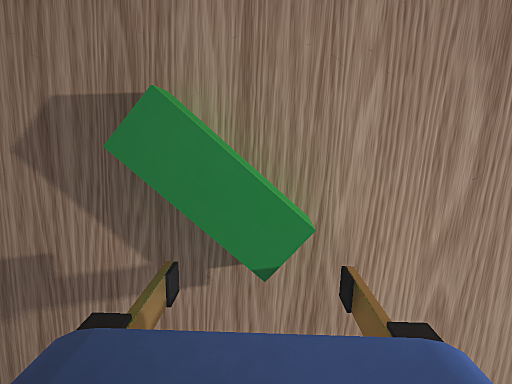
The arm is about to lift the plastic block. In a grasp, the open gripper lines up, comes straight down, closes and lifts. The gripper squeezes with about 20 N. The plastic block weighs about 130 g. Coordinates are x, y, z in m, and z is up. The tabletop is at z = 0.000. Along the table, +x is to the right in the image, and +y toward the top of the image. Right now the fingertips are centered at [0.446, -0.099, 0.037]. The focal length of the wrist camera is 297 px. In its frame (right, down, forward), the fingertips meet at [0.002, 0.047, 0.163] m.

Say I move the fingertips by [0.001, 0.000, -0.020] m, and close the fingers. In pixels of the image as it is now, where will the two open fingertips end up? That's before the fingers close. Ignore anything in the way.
[189, 260] and [332, 264]

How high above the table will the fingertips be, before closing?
0.017 m

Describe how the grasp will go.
It slips out as the fingers close.
